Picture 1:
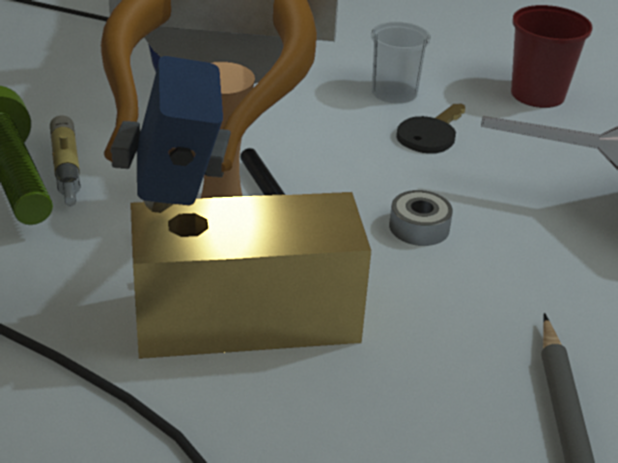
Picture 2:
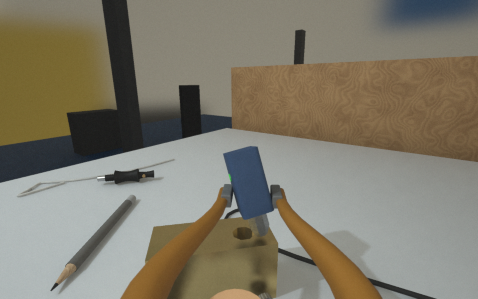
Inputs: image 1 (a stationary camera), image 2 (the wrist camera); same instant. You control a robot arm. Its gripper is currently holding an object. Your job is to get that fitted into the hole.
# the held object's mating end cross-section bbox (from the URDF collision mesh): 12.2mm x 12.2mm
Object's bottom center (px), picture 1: (156, 204)
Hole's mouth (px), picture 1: (188, 224)
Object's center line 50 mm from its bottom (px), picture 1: (186, 103)
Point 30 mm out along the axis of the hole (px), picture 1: (186, 152)
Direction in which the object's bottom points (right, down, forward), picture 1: [-0.29, 0.62, 0.73]
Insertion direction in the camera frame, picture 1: [-0.05, 0.80, 0.60]
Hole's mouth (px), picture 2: (243, 233)
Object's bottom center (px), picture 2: (261, 234)
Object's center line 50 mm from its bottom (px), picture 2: (241, 160)
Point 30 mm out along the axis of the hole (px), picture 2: (243, 192)
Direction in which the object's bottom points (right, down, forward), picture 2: [0.26, 0.96, 0.06]
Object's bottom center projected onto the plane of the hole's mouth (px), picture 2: (261, 238)
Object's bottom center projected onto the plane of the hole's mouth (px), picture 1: (156, 212)
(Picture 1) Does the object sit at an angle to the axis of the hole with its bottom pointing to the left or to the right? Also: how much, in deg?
Left, 13 degrees
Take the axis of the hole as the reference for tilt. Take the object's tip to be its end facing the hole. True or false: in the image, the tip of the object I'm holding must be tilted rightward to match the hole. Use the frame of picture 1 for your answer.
True
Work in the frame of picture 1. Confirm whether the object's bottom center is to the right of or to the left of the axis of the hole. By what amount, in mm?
Left, 10.9 mm
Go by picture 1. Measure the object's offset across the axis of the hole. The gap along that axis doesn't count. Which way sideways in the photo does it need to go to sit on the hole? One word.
right
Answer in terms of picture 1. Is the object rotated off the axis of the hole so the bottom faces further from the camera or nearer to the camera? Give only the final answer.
Further
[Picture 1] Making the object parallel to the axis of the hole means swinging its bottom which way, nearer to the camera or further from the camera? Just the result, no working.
Nearer
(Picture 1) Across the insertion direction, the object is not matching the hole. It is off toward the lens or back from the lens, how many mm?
Back from the lens, 7.9 mm.
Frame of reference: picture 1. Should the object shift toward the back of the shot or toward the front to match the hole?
Toward the front
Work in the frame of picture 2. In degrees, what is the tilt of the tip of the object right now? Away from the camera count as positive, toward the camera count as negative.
-11°
